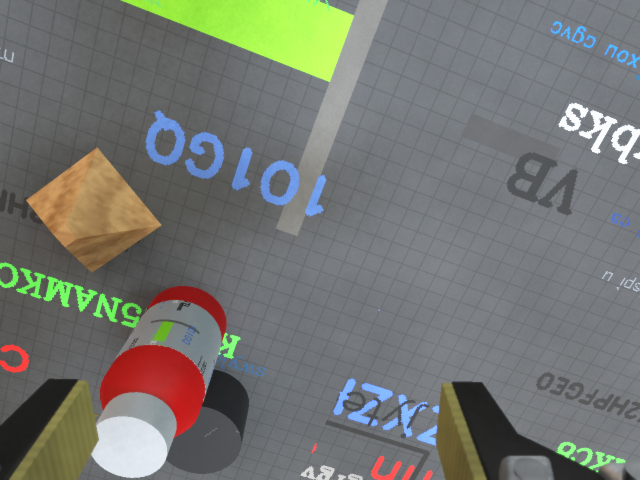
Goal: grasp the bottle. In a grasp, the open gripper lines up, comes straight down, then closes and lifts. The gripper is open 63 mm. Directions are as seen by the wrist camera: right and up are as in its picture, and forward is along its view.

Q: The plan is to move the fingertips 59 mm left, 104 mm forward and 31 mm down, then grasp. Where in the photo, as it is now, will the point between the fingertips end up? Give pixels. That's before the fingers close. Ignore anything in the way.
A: (139, 404)

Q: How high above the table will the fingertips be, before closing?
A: 73 mm

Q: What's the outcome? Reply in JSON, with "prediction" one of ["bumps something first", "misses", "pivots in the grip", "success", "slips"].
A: {"prediction": "success"}

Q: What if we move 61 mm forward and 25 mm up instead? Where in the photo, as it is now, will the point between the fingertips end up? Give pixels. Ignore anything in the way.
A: (286, 260)

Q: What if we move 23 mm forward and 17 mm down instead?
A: (276, 452)

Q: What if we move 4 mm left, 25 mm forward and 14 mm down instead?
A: (259, 436)

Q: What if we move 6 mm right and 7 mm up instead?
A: (298, 375)
